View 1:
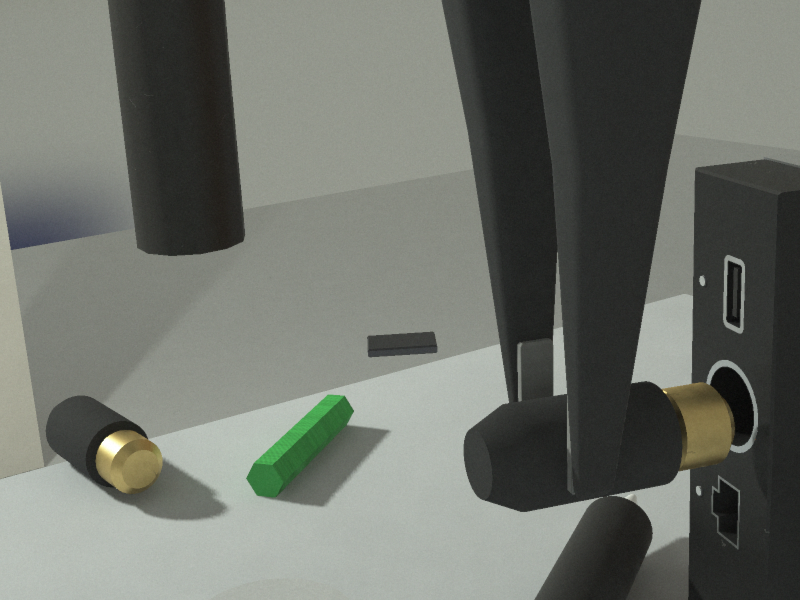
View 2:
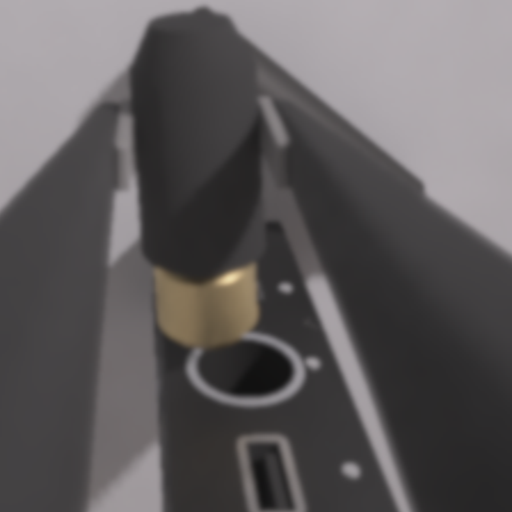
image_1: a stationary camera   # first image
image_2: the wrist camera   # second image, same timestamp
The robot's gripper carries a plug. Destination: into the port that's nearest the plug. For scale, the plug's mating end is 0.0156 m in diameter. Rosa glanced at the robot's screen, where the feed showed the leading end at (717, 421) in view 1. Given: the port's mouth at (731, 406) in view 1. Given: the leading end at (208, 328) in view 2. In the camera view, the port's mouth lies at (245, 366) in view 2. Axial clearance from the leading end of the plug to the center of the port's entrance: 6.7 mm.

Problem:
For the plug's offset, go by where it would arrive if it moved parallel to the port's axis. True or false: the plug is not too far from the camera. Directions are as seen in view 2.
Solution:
True
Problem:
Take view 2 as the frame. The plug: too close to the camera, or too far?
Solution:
Too close
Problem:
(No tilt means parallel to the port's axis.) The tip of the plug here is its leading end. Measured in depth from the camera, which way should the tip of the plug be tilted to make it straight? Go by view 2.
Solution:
Toward the camera
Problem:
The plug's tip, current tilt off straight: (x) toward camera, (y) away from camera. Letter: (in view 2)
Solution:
y
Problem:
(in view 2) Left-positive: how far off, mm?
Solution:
5.8 mm
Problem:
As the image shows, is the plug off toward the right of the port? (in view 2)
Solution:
No
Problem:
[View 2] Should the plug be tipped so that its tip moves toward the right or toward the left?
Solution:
Its tip should move toward the left.
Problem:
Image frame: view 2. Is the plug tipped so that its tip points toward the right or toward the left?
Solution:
Its tip points toward the right.
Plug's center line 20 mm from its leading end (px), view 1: (624, 437)
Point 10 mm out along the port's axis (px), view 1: (685, 414)
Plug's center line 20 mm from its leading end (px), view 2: (200, 206)
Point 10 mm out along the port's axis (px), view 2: (244, 306)
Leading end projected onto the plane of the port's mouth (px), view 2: (208, 368)
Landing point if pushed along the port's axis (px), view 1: (748, 415)
